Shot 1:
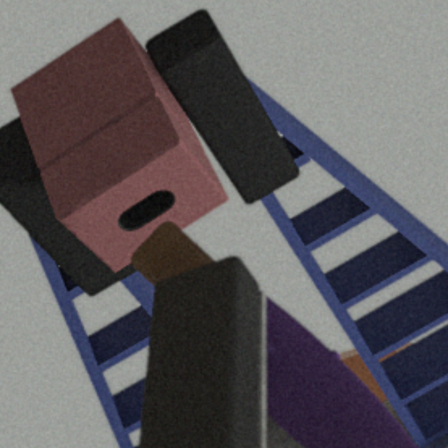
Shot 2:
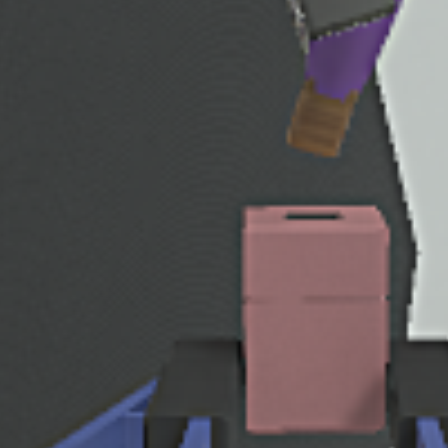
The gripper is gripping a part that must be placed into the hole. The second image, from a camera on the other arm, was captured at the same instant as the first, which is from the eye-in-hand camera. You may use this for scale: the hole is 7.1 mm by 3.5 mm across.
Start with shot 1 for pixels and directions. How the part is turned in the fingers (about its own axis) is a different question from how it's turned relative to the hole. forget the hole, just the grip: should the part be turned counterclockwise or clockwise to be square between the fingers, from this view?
clockwise

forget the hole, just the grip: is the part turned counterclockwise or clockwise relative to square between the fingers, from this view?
counterclockwise

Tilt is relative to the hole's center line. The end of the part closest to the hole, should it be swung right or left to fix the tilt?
It should be swung right.

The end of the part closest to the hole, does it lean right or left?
It leans left.

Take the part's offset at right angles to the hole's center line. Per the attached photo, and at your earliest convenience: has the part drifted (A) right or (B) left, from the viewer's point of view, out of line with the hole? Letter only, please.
B

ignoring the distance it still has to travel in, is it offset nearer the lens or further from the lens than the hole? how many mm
nearer the lens, 3.1 mm

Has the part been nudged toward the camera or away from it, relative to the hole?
Toward it

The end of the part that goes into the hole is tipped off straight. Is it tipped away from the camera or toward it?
toward

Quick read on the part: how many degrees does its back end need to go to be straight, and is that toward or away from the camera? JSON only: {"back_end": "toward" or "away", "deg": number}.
{"back_end": "toward", "deg": 9}
